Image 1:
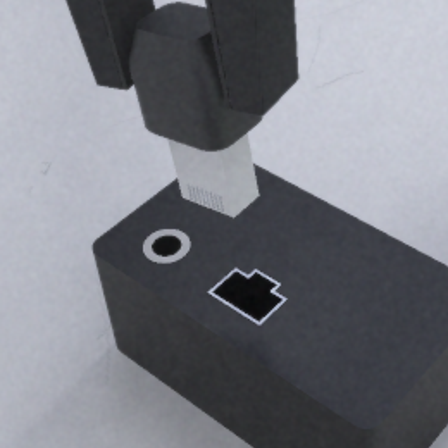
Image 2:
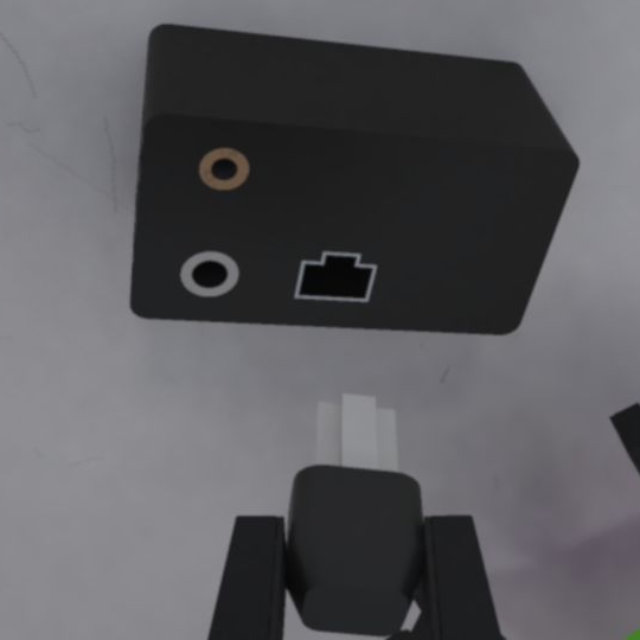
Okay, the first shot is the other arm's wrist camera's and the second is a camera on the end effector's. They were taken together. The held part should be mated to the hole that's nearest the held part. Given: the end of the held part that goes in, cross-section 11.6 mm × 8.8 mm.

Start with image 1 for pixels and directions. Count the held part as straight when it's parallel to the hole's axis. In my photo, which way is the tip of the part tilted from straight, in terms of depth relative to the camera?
Toward the camera
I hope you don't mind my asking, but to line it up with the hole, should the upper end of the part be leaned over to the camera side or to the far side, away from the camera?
Camera side
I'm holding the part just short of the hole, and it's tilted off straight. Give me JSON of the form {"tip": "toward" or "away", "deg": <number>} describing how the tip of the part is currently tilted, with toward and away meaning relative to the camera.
{"tip": "toward", "deg": 7}
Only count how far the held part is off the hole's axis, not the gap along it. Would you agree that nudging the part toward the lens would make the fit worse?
Yes
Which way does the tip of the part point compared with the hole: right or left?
Right
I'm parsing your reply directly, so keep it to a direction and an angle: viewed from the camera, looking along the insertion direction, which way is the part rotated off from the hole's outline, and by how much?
counterclockwise 2°
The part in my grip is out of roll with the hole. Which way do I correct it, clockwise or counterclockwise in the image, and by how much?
Clockwise, by 2°.
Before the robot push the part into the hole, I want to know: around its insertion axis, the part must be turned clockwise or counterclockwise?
Clockwise
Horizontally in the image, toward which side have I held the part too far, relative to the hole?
The left.
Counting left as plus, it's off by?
3.1 mm
